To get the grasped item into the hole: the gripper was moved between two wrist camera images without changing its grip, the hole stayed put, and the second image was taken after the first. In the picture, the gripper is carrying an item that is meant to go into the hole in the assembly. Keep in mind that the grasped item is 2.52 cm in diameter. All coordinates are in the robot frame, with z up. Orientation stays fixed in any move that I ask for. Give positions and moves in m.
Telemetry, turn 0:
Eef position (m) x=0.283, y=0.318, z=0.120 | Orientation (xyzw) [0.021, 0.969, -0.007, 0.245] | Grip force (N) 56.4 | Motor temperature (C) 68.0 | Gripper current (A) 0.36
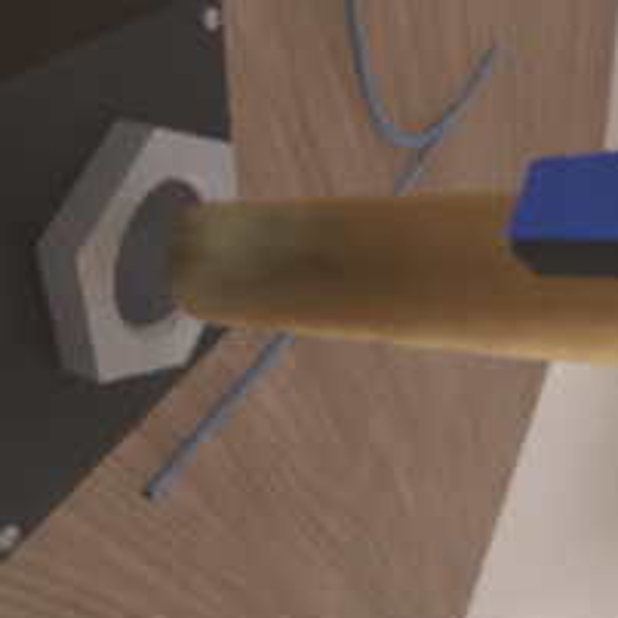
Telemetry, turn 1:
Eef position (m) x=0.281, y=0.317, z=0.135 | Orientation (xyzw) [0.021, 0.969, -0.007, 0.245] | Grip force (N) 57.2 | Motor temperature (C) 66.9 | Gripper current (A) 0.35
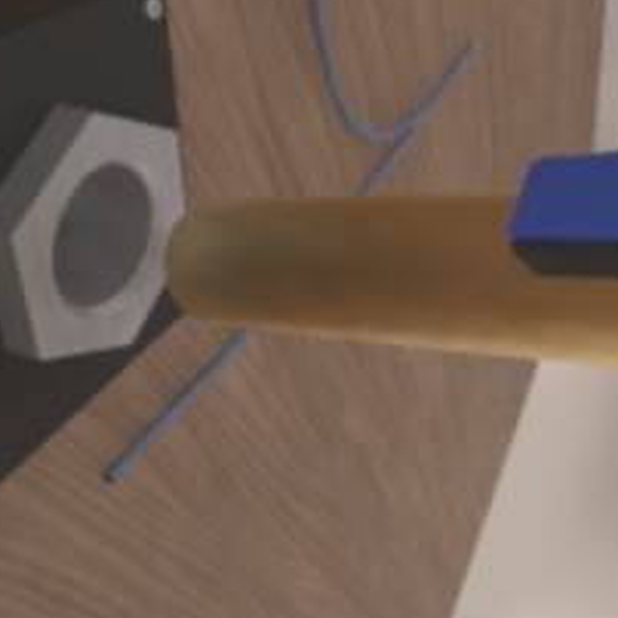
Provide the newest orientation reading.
[0.021, 0.969, -0.007, 0.245]
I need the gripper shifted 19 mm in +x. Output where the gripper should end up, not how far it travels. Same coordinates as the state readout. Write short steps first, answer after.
Now at x=0.281, y=0.317, z=0.135
Move by x=0.019, y=0.000, z=0.000
x: 0.281 + 0.019 = 0.300
y: 0.317 + 0.000 = 0.317
z: 0.135 + 0.000 = 0.135
=> x=0.300, y=0.317, z=0.135
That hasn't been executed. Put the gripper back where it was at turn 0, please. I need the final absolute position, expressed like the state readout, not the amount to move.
x=0.283, y=0.318, z=0.120
